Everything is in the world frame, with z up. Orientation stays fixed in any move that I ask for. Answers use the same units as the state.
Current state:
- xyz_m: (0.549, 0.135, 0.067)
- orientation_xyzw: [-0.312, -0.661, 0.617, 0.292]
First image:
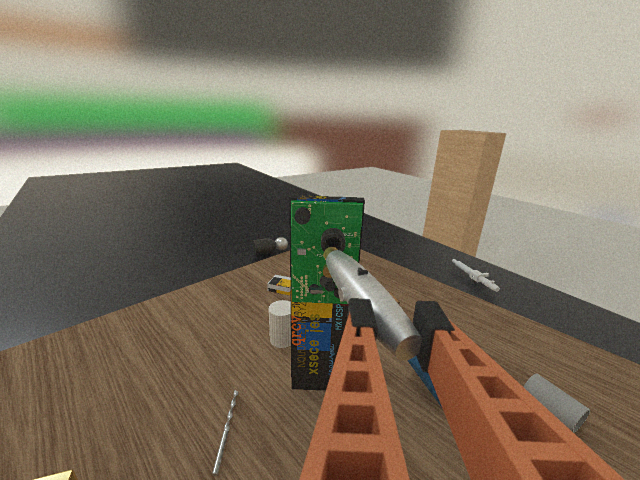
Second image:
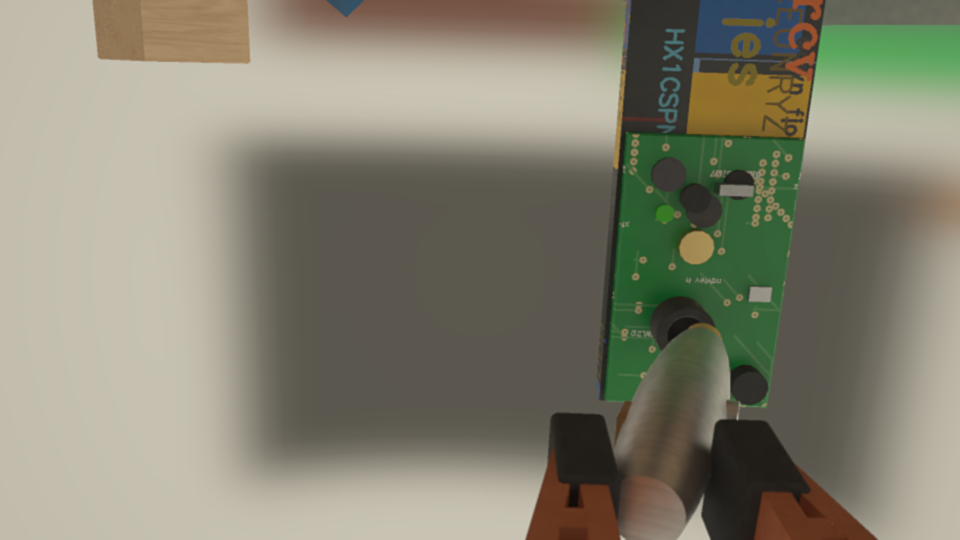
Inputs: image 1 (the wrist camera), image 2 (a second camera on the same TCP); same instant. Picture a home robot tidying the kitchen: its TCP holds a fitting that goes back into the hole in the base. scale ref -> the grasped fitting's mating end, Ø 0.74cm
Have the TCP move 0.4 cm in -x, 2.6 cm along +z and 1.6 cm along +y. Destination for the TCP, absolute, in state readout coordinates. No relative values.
(0.545, 0.151, 0.093)
